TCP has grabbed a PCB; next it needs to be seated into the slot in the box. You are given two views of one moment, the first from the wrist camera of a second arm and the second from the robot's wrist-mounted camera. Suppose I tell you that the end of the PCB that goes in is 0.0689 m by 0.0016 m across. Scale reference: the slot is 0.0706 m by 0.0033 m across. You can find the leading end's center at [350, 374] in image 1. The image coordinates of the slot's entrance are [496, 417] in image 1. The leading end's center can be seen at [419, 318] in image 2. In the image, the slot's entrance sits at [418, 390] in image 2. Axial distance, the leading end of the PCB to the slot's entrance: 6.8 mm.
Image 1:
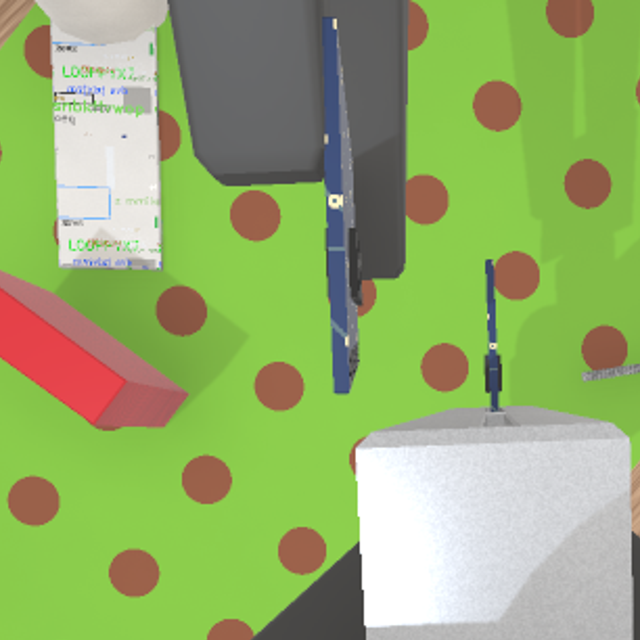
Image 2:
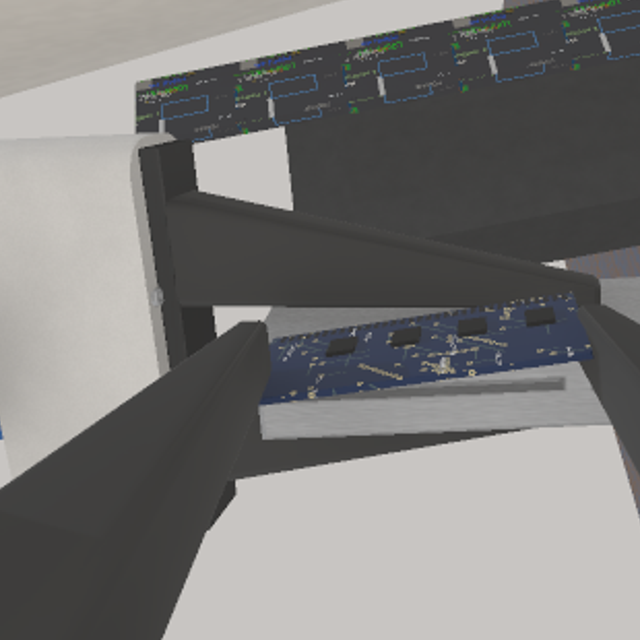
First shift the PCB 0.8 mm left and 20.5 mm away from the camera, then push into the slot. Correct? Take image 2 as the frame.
No. Tilt the PCB's back end 5° right and 2° toward the camera, pivoting on its leading end. Roll it 8° clockwise, as seen from its back end. Then make that move, and slide it straight in.

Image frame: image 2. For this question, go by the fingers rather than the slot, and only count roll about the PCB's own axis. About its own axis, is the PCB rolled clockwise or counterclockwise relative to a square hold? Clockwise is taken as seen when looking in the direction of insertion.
counterclockwise
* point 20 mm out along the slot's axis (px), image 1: [491, 270]
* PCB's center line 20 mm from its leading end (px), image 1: [344, 225]
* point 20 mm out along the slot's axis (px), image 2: [419, 426]
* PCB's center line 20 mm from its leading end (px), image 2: [412, 352]
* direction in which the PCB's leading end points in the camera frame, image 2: [0.10, -0.33, 0.94]
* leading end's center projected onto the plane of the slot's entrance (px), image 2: [419, 310]
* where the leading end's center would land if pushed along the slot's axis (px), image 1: [353, 422]
